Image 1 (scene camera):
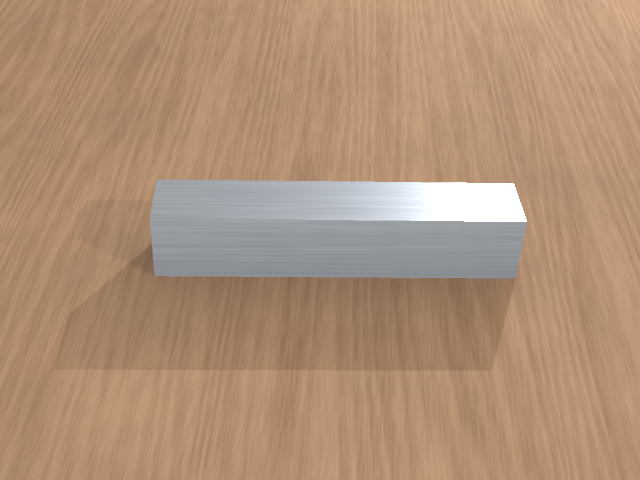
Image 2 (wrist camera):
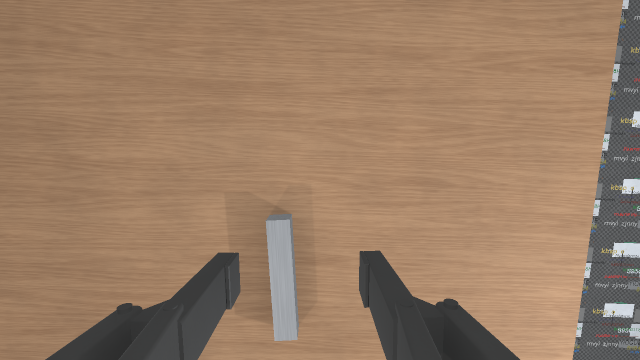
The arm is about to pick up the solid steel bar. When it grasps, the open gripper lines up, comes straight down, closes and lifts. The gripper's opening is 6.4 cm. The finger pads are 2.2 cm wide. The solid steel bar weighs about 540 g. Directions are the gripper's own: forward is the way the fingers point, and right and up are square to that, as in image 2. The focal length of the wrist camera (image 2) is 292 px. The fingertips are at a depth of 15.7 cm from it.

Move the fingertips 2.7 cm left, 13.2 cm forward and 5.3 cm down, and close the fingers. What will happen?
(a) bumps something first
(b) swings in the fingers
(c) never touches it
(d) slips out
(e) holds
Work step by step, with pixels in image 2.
Open fingertips: (249, 266) and (313, 265)
Their height above the table: 1.6 cm
Way in: clear.
The fingers overlap it by 0.9 cm from their tips.
Width at the pads: 2.3 cm
Once gripped, the pads press on it head-on.
Weight: about 540 g
Center of mass: (283, 276), 1.2 cm horizontally from the middle of where it's gripped
The pads can hold that.
Answer: e

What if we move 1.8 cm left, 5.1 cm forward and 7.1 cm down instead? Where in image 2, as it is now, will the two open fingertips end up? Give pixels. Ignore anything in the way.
(237, 335) and (324, 334)

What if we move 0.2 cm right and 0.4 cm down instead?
(244, 279) and (363, 278)

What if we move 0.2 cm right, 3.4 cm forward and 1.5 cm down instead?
(258, 271) and (355, 270)

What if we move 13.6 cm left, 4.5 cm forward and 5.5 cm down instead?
(66, 321) and (157, 320)
